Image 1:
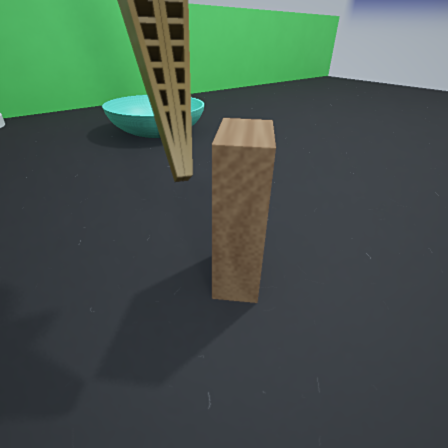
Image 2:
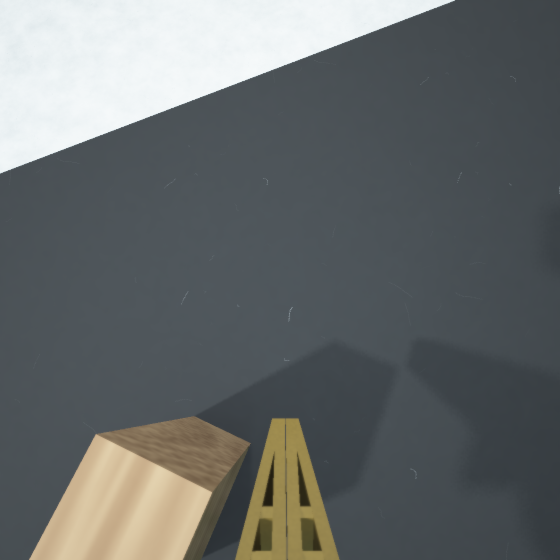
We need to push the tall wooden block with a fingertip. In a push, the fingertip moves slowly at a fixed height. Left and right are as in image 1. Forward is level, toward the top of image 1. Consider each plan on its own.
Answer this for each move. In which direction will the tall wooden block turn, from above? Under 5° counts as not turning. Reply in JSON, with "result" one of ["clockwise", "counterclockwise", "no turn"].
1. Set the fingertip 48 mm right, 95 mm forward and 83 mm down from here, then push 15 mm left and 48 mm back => {"result": "no turn"}
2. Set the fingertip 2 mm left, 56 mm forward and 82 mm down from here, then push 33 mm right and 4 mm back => {"result": "clockwise"}
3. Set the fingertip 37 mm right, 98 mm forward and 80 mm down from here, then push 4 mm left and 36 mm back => {"result": "no turn"}
